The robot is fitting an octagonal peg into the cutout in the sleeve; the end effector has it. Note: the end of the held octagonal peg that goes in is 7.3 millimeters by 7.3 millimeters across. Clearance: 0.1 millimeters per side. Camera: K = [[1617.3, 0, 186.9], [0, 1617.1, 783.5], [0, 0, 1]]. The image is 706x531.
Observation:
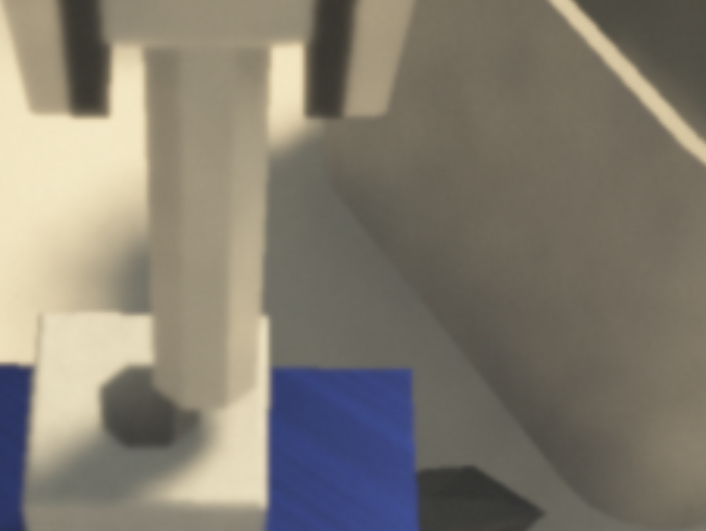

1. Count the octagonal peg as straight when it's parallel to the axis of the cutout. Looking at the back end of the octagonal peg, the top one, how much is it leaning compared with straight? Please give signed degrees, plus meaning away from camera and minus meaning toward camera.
+7°
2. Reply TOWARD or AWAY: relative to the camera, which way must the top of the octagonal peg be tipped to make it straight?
TOWARD
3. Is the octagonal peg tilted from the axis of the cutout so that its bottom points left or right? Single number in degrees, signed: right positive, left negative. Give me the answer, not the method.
0
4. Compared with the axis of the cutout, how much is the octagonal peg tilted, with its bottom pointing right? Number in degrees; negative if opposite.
0
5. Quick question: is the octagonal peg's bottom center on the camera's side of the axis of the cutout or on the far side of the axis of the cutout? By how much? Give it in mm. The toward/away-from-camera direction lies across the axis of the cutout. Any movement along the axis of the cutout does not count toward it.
Camera's side, 0.2 mm
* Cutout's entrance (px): (148, 405)
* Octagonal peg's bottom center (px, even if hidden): (205, 375)
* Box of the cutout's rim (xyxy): [96, 363, 200, 448]
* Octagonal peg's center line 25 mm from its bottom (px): (207, 55)
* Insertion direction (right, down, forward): [0.01, 0.41, 0.91]
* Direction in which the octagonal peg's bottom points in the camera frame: [0.01, 0.52, 0.85]
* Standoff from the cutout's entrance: 3.5 mm
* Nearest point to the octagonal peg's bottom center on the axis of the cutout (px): (146, 374)
